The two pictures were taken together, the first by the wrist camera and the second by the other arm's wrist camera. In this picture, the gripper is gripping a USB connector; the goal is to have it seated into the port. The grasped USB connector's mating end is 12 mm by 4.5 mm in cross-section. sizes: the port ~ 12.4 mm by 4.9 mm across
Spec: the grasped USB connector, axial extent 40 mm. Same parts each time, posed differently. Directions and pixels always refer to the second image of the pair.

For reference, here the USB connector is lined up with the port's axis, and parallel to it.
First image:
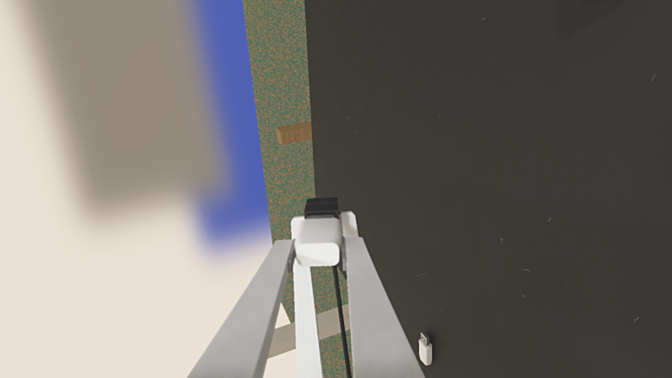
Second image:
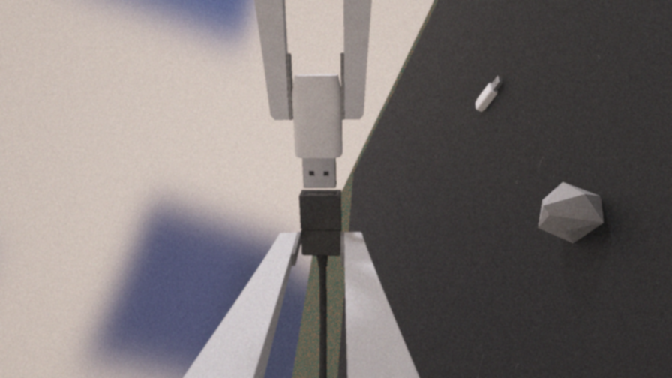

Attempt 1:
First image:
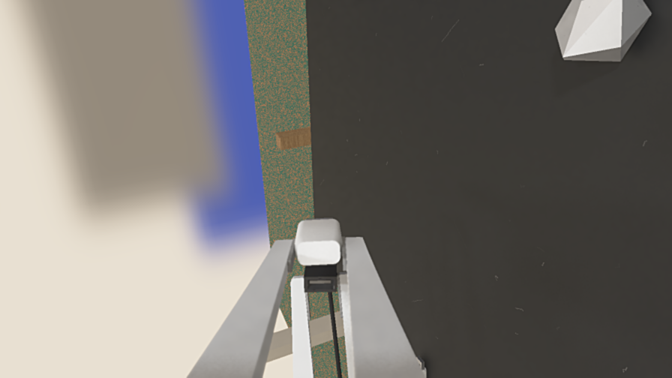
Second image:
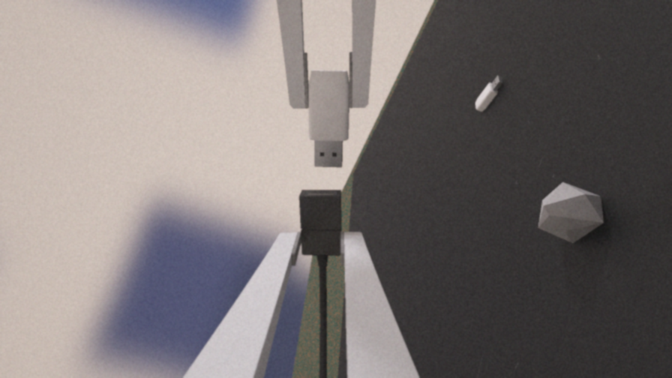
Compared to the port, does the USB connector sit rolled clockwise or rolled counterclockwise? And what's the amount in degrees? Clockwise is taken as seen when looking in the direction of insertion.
Counterclockwise, 1°

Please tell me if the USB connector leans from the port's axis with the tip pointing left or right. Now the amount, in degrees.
Left, 2°

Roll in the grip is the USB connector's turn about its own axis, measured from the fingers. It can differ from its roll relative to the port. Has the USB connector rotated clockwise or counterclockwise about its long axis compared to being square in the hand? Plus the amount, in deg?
0°

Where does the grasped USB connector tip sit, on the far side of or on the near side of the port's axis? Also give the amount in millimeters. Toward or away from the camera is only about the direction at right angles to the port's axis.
Far side, 29.6 mm

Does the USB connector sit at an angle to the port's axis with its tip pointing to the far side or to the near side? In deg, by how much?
Near side, 2°

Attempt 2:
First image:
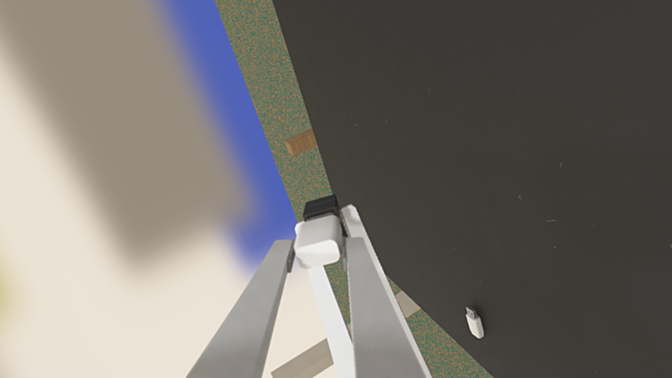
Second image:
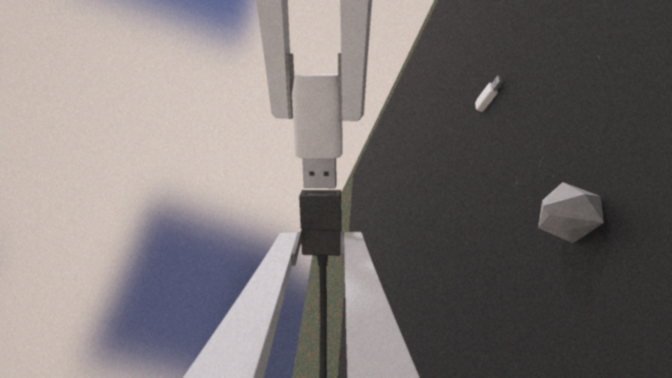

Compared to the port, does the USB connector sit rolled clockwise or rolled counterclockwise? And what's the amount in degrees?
Clockwise, 1°

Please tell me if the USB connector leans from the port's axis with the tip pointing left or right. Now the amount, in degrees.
0°

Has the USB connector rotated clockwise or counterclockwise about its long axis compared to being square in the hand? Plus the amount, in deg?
Counterclockwise, 13°

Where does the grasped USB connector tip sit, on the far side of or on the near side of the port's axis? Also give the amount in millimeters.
Near side, 0.1 mm

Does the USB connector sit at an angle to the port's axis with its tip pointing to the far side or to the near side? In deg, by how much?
0°

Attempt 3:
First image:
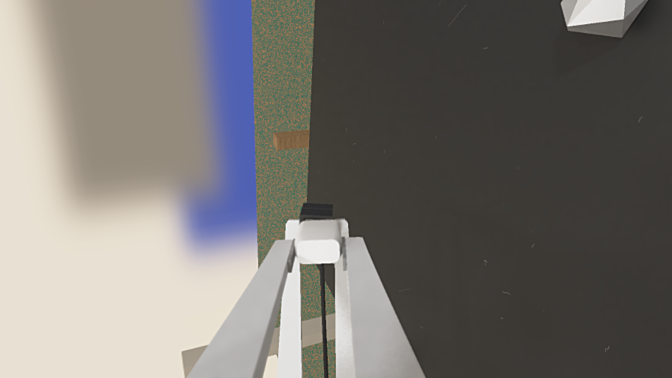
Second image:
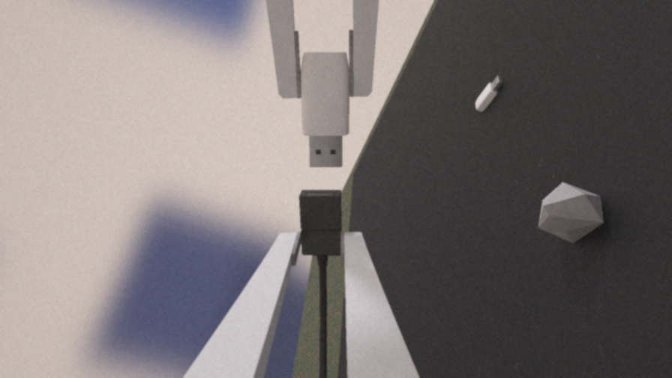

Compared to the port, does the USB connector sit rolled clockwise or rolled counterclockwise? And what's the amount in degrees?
Counterclockwise, 5°

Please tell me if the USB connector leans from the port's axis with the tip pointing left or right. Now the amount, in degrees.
Left, 1°

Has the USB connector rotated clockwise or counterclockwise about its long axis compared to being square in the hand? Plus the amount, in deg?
0°

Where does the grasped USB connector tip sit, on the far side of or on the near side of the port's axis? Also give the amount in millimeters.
Far side, 2.1 mm

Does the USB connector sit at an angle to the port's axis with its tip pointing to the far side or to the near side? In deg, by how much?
Near side, 3°

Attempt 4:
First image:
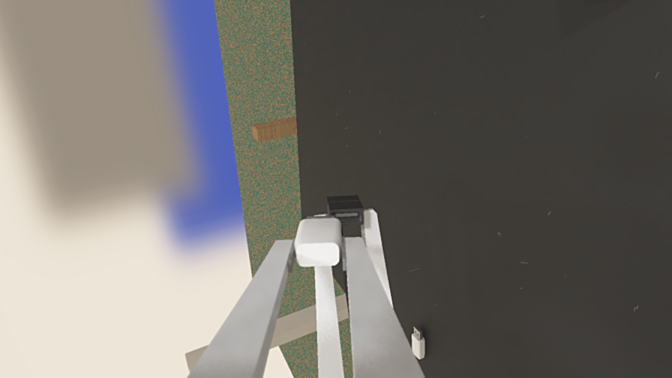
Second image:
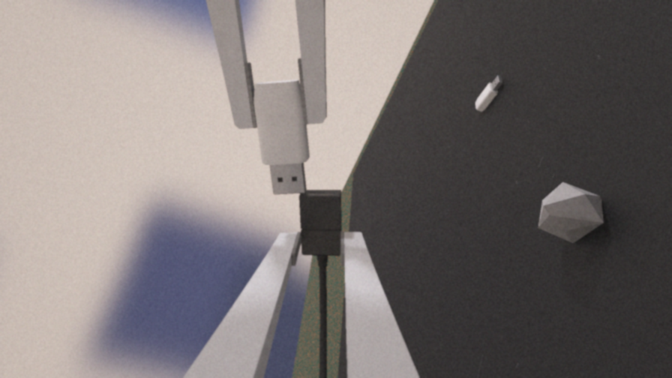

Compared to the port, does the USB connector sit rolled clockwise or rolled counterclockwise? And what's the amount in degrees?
0°

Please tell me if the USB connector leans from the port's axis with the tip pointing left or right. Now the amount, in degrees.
Right, 3°

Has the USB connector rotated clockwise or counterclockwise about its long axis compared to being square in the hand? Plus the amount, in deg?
0°

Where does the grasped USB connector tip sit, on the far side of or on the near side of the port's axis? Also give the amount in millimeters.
Far side, 1.0 mm

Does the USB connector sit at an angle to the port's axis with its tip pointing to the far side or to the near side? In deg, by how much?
Near side, 1°

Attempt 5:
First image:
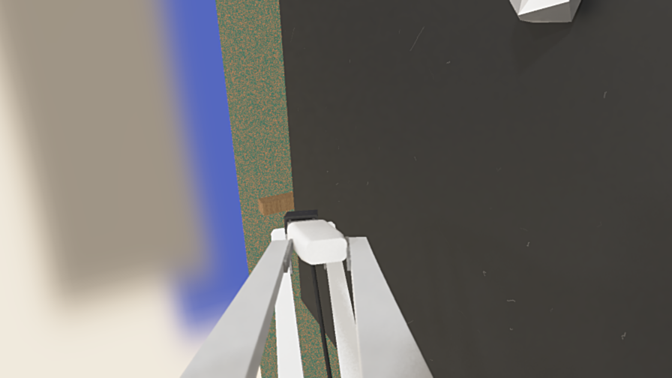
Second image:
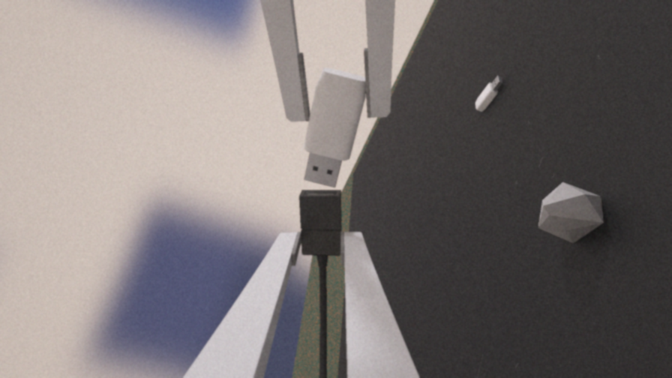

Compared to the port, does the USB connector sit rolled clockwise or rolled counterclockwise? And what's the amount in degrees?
Clockwise, 1°

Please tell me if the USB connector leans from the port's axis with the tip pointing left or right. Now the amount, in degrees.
Left, 13°

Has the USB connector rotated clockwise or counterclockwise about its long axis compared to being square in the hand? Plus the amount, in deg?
Clockwise, 1°

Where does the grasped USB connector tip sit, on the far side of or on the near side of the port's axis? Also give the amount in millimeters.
0.0 mm

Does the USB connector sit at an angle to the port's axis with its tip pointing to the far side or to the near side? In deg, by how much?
Far side, 8°
